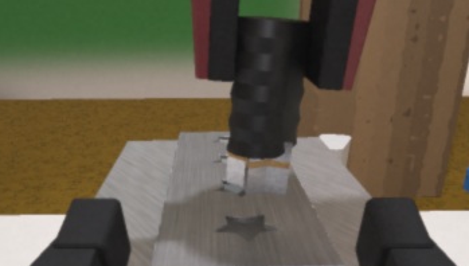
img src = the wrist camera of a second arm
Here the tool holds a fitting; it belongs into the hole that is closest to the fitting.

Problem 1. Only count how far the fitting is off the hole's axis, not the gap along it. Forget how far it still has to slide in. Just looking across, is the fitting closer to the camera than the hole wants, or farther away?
farther away
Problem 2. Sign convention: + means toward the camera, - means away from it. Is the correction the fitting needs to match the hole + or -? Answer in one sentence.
The correction is +.
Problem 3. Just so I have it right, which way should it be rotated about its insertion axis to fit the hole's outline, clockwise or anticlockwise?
Anticlockwise
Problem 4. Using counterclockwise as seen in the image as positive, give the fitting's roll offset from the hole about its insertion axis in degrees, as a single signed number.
-27
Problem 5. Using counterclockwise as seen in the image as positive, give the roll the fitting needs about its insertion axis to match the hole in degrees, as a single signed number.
27
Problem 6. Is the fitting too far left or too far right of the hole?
right
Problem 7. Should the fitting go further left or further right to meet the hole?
left
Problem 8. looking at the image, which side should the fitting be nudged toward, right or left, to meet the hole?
left
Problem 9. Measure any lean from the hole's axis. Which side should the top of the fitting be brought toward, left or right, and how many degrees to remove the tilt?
Left, 5°
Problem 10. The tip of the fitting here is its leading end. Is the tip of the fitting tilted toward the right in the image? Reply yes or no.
no
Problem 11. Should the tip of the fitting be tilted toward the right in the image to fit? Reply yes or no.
yes
